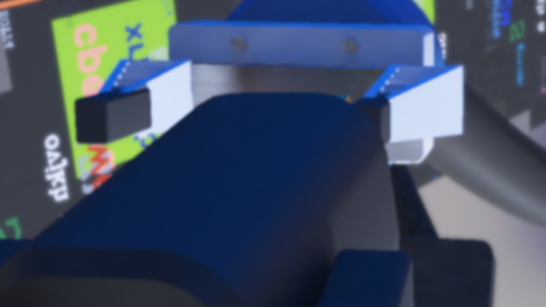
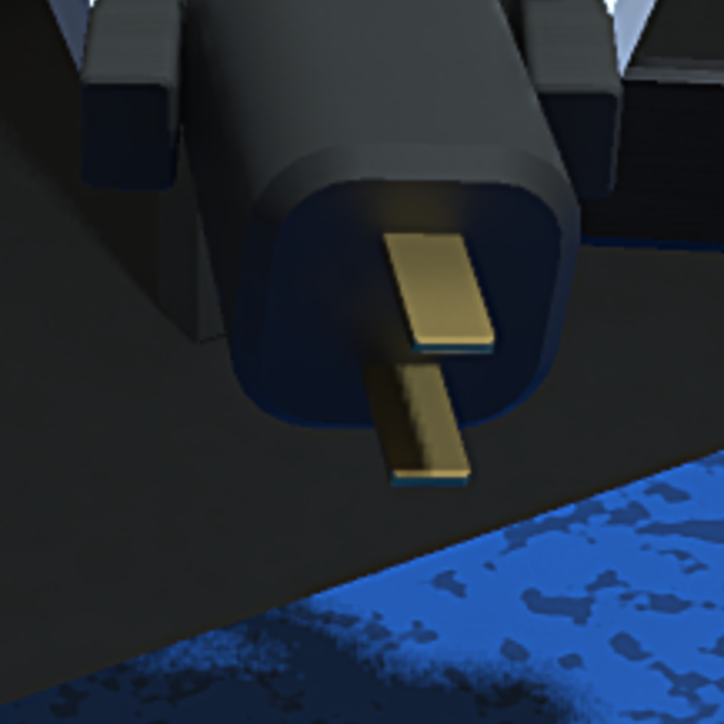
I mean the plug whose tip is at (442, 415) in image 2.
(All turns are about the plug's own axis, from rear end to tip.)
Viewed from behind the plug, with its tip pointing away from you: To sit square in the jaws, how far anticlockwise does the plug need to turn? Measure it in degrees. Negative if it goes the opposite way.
-6
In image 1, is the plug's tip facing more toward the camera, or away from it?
Away
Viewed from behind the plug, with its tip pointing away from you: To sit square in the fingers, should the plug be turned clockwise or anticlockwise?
Clockwise
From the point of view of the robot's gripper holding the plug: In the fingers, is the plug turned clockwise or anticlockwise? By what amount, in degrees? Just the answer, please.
Anticlockwise, 6°
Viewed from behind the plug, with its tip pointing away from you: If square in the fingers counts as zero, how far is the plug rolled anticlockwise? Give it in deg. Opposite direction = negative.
6
